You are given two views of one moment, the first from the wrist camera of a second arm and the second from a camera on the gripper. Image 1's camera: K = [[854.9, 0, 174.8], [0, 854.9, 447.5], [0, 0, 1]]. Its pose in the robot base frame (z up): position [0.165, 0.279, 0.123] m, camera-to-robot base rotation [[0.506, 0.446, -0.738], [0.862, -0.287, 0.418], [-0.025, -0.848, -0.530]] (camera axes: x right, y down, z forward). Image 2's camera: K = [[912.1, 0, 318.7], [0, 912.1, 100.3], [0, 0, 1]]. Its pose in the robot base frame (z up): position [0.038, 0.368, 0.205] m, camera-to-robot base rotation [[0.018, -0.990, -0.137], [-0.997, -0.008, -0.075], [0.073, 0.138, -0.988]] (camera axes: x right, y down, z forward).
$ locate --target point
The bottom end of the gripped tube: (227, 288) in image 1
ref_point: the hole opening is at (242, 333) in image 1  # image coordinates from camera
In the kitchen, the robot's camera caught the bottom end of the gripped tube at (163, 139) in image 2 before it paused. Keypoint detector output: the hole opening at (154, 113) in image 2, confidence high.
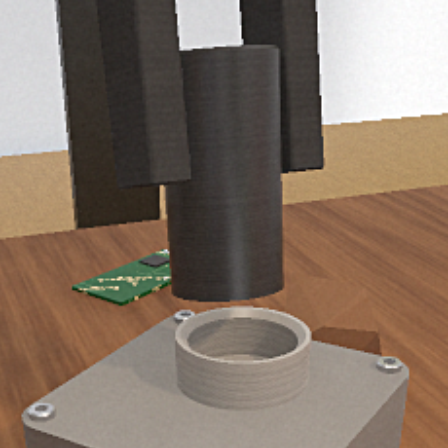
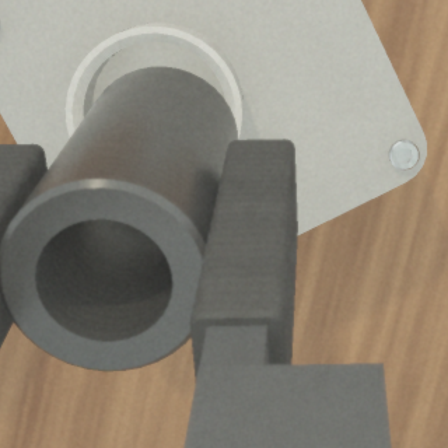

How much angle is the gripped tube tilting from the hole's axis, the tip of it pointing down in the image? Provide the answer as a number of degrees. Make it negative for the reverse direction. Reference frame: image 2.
-10
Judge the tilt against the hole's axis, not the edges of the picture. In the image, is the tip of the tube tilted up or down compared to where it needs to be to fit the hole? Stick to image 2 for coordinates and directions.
up
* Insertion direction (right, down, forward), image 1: [0.03, 0.85, 0.53]
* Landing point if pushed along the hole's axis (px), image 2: (168, 128)
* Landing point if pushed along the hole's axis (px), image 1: (227, 331)
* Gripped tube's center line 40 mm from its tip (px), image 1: (218, 101)
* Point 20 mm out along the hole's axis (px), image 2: (141, 132)
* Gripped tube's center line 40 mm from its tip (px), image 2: (119, 244)
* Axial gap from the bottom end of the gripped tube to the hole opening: 10.7 mm
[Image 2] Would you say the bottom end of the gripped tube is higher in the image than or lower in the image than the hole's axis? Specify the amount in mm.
Lower, 2.7 mm
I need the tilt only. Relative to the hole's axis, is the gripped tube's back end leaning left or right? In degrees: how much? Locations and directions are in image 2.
Left, 3 deg
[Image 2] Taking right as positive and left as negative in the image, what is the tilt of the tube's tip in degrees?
3°
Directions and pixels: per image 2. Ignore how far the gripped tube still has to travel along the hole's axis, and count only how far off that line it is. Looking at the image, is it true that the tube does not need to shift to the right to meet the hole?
Yes
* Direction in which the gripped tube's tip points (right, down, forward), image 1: [0.07, 0.92, 0.38]
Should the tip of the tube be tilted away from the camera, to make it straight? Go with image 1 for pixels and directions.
Yes
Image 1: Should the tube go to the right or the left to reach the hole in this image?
The right
